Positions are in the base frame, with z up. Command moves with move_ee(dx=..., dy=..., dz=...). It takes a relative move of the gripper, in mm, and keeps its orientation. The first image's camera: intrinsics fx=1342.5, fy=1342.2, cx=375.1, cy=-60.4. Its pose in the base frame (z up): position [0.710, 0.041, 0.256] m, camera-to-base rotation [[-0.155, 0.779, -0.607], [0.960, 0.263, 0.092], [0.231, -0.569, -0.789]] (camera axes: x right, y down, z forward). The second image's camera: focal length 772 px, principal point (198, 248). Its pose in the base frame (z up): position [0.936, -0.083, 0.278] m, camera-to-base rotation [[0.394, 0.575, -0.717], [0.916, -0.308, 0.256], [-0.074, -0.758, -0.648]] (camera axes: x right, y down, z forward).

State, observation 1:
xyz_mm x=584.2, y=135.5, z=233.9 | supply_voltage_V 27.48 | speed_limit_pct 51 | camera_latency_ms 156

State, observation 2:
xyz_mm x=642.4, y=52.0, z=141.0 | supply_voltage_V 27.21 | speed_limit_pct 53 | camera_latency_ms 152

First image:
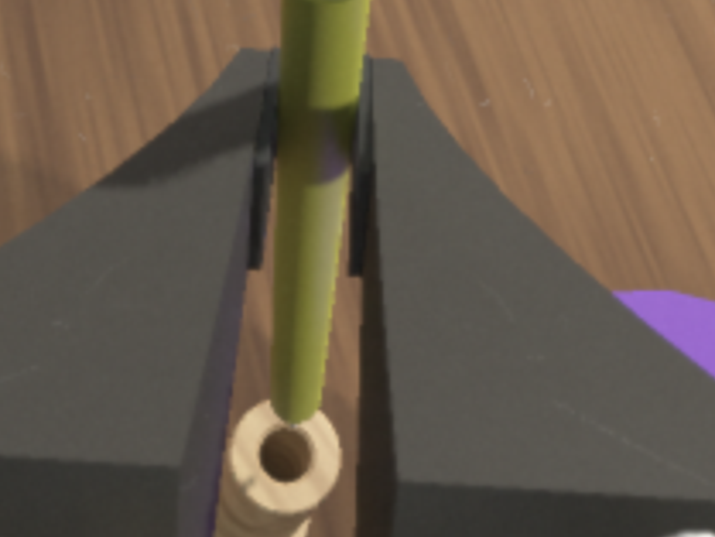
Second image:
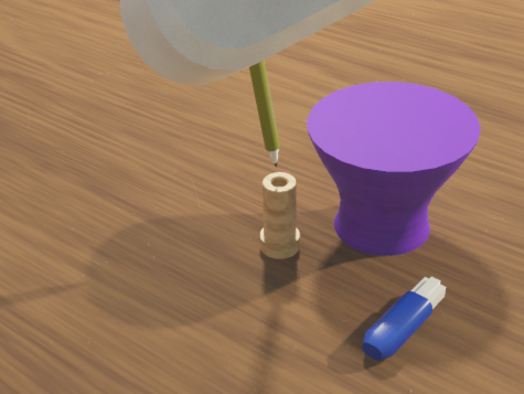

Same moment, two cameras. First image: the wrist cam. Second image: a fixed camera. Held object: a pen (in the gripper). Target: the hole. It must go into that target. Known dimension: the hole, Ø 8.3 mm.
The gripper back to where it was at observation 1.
move_ee(dx=-58.2, dy=83.5, dz=92.9)
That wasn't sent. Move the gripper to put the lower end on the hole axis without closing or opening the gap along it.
move_ee(dx=1.8, dy=0.8, dz=0.0)
